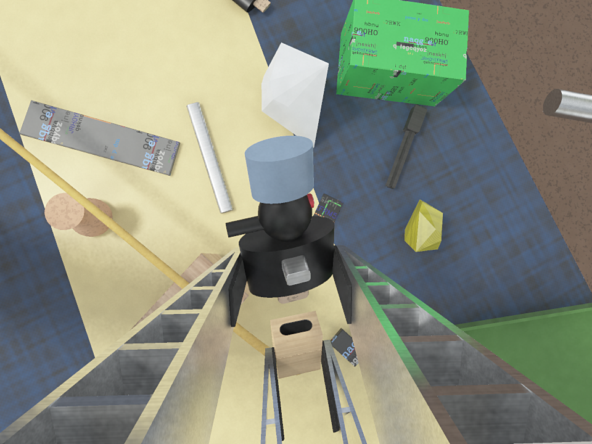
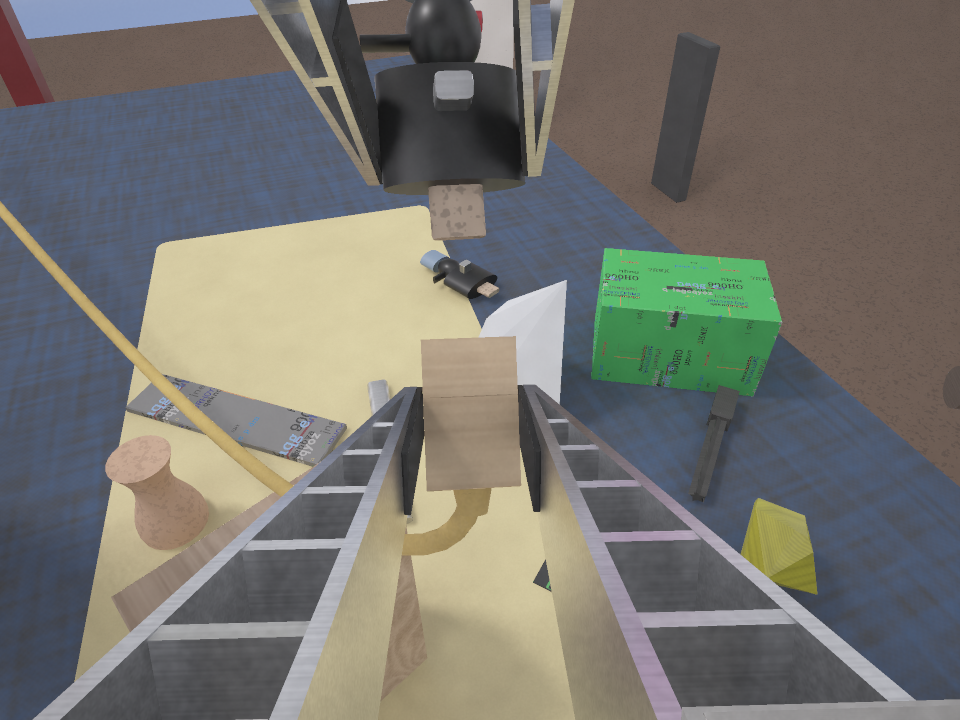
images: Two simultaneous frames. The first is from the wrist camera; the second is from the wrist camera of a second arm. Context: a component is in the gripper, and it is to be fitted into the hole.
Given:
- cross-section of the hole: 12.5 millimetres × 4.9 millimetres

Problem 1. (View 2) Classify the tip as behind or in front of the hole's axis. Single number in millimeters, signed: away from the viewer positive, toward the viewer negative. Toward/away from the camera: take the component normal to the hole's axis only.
-0.1

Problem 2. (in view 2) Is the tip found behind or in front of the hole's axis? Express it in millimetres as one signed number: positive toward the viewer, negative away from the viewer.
0.1

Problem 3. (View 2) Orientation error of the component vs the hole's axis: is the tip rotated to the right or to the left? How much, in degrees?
right, 2 degrees

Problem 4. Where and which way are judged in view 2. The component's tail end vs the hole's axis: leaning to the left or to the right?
left

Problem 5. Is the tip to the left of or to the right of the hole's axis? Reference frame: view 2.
left

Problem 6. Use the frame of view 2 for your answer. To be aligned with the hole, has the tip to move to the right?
yes

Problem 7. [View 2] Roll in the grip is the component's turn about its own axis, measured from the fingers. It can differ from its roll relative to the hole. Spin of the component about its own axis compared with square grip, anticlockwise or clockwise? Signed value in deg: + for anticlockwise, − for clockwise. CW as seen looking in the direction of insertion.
13
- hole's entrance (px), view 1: [296, 327]
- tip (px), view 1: [293, 297]
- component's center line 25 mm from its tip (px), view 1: [288, 250]
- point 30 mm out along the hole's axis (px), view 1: [294, 279]
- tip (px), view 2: [459, 238]
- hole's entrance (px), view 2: [466, 338]
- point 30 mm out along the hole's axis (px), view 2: [460, 189]
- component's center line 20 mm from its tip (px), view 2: [451, 138]
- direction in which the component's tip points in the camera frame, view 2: [0.08, 1.00, 0.02]
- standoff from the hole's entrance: 20.2 mm
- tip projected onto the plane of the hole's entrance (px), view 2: [463, 338]
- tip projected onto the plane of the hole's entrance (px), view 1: [294, 327]
